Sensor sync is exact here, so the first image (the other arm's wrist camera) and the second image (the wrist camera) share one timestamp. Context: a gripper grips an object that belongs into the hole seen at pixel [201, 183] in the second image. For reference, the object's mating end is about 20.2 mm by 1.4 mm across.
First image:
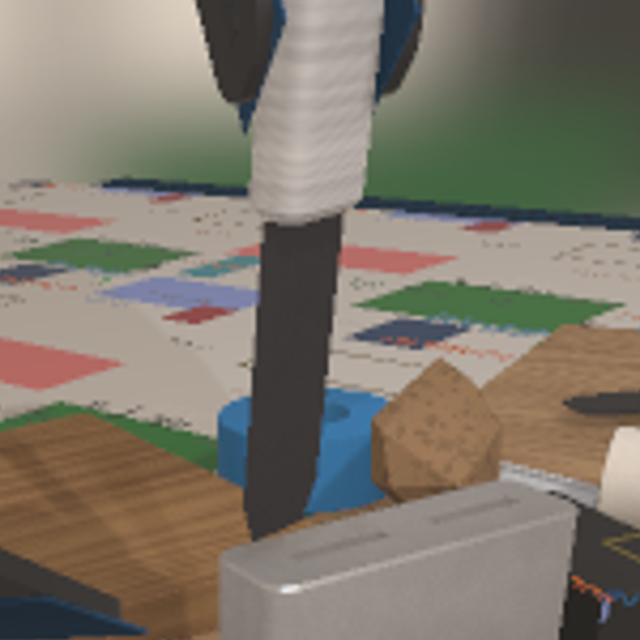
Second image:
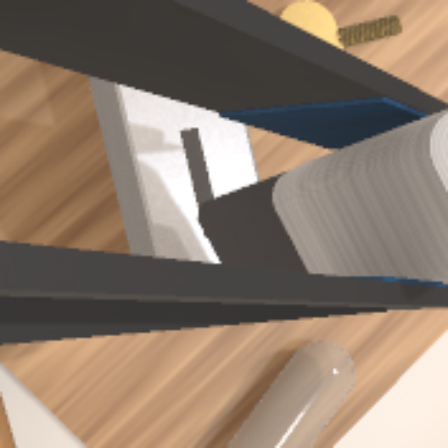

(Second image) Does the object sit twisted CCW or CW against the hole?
It sits twisted 16° CCW.

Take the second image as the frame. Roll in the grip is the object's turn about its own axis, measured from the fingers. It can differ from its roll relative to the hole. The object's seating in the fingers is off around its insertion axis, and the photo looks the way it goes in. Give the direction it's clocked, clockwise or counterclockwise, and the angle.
counterclockwise, 30°

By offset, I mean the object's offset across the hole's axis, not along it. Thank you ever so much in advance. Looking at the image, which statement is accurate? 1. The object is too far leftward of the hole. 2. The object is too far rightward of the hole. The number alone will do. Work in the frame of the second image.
2

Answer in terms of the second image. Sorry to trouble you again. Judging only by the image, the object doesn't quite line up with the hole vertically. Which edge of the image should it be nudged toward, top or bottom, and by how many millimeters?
Top, 14.2 mm

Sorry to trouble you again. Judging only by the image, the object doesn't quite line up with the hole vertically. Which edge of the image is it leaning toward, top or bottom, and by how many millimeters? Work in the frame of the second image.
Bottom, 14.2 mm

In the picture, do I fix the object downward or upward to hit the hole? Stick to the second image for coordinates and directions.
Fix it upward in the picture.

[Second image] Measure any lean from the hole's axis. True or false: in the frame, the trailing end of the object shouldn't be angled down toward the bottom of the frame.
False

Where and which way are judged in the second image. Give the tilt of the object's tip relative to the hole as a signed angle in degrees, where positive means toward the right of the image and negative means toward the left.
-6°

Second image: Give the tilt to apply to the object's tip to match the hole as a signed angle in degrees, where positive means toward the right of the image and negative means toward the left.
+6°
